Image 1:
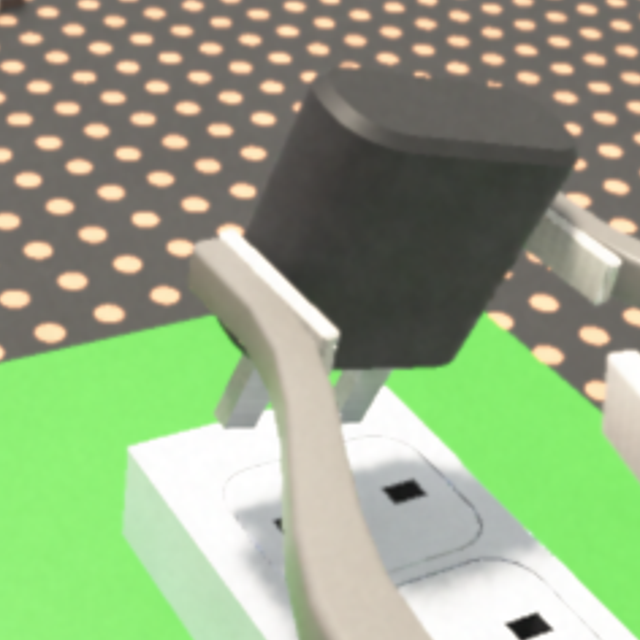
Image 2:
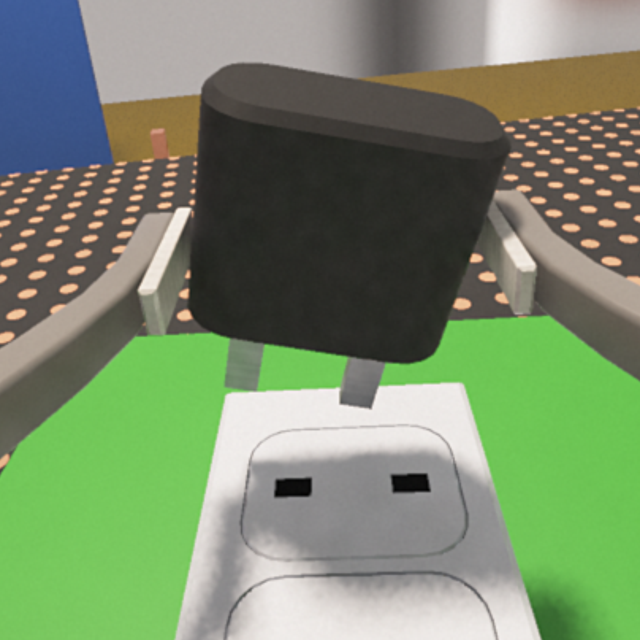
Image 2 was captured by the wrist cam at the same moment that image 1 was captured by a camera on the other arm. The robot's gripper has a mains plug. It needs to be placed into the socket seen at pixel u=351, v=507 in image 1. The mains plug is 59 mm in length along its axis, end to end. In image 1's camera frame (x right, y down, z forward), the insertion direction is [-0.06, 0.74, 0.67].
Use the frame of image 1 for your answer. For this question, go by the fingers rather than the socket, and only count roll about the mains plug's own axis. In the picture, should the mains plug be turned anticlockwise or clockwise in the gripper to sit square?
anticlockwise

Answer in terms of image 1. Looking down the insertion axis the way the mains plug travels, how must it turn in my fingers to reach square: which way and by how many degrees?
Counterclockwise, 3 degrees

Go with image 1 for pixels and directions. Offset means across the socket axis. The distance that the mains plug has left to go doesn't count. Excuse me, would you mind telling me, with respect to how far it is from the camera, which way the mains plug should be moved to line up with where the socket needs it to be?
Nearer the camera

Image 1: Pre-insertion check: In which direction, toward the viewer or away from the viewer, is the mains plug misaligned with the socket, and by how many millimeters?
Away from the viewer, 1.9 mm

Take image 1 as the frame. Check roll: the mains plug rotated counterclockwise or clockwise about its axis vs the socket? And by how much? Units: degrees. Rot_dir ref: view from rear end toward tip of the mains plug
2 degrees clockwise

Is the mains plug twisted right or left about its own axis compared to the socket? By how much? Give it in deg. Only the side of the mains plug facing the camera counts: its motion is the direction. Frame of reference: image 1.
2 degrees left

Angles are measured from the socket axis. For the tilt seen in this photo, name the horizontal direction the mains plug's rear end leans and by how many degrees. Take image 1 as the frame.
Right, 15°

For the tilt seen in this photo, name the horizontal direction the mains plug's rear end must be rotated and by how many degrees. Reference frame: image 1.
Left, 15°
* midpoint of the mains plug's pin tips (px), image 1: (287, 421)
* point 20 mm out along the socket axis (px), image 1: (371, 416)
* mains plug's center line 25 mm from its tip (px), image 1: (351, 303)
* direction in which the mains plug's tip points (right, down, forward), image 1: [-0.33, 0.69, 0.65]
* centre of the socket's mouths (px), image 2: (351, 485)
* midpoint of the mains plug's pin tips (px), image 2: (298, 392)
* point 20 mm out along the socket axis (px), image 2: (346, 400)
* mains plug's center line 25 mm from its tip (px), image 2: (319, 290)
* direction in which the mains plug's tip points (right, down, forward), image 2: [-0.16, 0.81, 0.57]
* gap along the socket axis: 14.5 mm
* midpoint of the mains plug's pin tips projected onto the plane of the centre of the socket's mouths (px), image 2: (304, 450)
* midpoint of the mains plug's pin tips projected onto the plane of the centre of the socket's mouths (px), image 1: (276, 486)

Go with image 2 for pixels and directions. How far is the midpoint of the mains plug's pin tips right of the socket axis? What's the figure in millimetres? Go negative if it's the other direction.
-8.6
